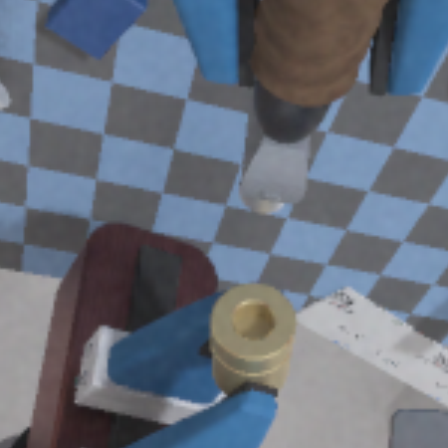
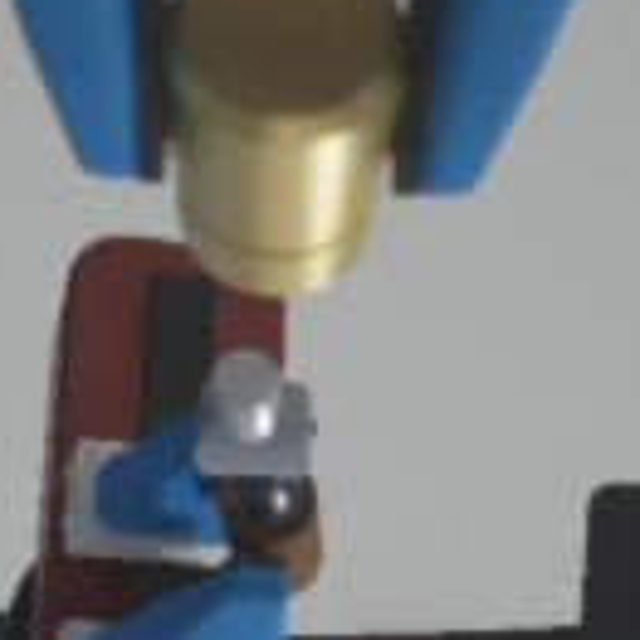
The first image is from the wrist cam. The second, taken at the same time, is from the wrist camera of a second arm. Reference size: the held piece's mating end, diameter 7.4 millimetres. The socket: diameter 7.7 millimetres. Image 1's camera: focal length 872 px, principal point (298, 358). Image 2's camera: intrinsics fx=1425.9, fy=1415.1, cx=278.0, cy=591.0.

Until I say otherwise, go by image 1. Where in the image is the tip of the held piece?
(262, 192)

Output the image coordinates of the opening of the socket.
(253, 319)

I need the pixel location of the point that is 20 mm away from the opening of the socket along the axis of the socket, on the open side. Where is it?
(257, 266)

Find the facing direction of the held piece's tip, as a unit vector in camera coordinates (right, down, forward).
[-0.19, 0.30, 0.93]

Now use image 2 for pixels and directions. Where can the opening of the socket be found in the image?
(276, 206)

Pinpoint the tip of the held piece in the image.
(244, 377)

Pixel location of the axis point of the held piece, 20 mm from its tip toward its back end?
(259, 457)

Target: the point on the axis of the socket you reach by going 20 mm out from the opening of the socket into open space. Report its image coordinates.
(271, 309)

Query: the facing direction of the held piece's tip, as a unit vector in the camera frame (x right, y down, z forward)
[-0.07, -0.34, -0.94]

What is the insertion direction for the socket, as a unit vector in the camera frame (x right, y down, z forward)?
[0.03, -0.23, -0.97]

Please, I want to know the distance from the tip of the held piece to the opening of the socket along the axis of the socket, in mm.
37.8 mm

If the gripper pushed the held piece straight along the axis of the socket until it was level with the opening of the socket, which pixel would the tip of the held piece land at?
(245, 203)

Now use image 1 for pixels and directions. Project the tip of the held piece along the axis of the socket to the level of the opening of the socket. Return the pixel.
(254, 307)

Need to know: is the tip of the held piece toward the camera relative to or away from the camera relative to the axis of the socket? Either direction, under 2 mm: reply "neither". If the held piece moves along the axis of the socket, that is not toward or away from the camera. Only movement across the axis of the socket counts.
away

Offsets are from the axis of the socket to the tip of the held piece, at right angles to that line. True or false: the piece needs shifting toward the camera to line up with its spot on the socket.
True

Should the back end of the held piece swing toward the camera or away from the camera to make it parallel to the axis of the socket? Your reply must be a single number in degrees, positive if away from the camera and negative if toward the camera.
6

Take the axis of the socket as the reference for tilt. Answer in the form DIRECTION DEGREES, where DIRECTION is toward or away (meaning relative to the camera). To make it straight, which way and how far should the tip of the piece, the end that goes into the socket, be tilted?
toward 6

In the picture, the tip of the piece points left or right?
left

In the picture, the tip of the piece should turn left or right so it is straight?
right

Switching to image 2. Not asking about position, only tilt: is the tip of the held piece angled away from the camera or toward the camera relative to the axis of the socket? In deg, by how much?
away, 7 degrees

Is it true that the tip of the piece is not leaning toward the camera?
Yes
